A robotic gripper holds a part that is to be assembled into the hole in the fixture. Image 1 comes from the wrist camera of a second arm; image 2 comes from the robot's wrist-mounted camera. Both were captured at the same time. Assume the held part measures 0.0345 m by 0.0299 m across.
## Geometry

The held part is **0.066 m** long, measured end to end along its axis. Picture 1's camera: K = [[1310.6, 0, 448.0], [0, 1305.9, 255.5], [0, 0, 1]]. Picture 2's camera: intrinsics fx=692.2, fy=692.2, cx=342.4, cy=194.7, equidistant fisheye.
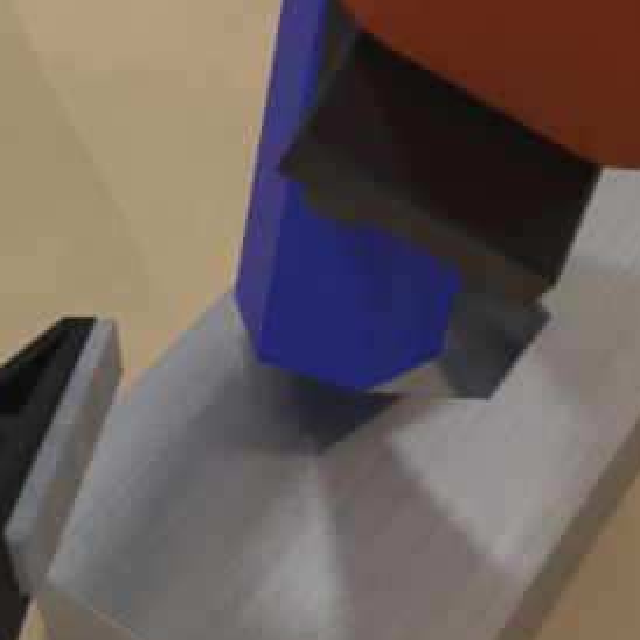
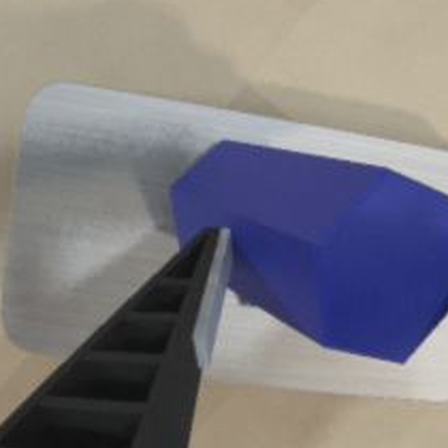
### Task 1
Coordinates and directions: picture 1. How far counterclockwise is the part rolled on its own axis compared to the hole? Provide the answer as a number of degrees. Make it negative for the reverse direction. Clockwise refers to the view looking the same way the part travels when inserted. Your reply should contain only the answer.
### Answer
-11

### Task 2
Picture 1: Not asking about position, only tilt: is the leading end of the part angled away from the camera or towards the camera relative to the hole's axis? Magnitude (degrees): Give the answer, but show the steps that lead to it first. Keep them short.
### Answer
If it were straight, the part would be seen about 39° from end-on
It's seen about 56° from end-on
Its tail end leans 56 - 39 = 17° away from the camera, so its leading end points towards the camera
=> towards, 17°

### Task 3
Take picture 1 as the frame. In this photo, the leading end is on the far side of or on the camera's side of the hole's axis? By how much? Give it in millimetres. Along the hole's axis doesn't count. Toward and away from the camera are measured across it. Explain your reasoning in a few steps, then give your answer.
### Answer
Picture 1: leading end at [335, 330], hole at [429, 309]
Picture 2: leading end at [230, 208], hole at [290, 243]
Let g be the gap along the axis, d the offset away from picture 1's camera, and s the offset to the right in picture 1
s ≈ -15.4 mm
In picture 1 it looks -4.1 mm out along the axis: 0.64 g + 0.77 d + 0.04 s = -4.1
In picture 2 it looks -5.1 mm across the axis (right is positive): 0.95 d - 0.31 s = -5.1
Solving: g = 7.1 mm, d = -10.4 mm
=> camera's side, 10.4 mm

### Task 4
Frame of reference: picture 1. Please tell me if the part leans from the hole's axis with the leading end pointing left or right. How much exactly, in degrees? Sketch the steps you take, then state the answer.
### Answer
Leading end at [335, 330]
10 mm back along its center line: [346, 278]
If it were straight, that would be at [334, 289]
The difference has a component of 11.5 px right
At about 6.48 px/mm, that's 11.5 / 6.48 = 1.8 mm
Its tail end leans asin(1.8 / 10) = 10° that way, so its leading end points left
=> left, 10°

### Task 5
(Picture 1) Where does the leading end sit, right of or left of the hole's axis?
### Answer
left

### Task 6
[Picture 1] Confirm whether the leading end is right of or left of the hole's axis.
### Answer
left

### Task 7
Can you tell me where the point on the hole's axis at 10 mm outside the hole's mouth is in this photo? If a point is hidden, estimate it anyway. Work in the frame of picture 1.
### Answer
[431, 271]

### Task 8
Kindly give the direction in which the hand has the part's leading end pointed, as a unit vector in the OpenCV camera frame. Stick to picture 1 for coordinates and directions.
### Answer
[-0.22, 0.84, 0.49]

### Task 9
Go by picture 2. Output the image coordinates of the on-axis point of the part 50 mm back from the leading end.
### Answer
[343, 251]

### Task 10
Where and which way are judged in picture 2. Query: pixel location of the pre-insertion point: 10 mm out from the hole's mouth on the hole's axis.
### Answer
[296, 250]

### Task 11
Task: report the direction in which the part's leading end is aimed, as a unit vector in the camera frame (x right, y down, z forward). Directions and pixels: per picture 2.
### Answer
[-0.54, -0.14, 0.83]

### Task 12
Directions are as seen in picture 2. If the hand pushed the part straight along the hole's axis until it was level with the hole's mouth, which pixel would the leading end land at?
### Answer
[229, 205]

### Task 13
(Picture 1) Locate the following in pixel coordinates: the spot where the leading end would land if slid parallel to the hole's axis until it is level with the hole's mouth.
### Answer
[336, 357]

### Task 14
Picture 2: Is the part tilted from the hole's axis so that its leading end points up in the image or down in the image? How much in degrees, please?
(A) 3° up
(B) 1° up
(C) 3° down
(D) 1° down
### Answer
A

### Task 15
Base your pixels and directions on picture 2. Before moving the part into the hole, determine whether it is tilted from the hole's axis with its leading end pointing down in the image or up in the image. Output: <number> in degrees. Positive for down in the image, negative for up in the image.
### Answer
-3
